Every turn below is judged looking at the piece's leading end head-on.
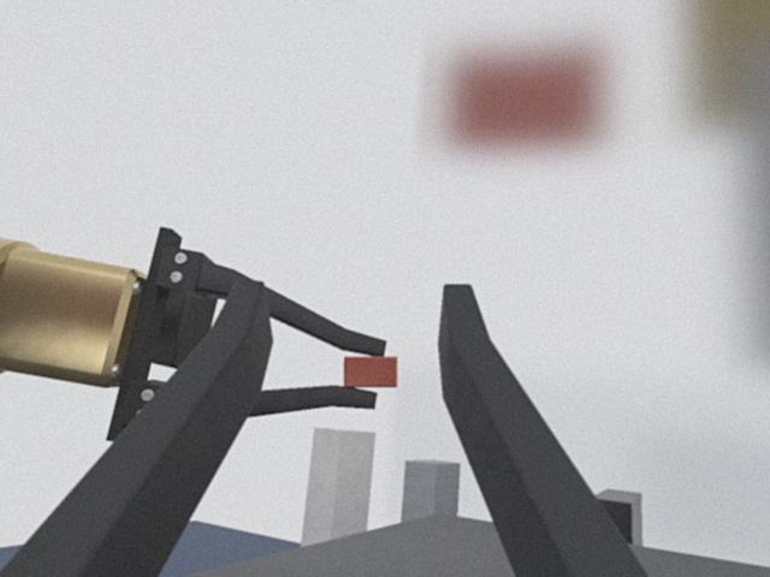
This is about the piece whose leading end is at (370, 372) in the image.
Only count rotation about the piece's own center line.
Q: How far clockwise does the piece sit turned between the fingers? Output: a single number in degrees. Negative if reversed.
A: -10.0
